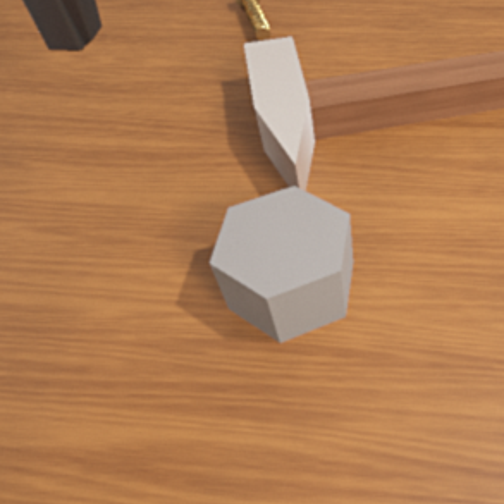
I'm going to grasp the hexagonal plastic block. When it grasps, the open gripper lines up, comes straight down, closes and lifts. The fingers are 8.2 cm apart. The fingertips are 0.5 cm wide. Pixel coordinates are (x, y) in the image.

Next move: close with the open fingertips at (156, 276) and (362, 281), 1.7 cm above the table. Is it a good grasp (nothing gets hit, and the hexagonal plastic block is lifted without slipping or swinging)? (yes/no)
yes
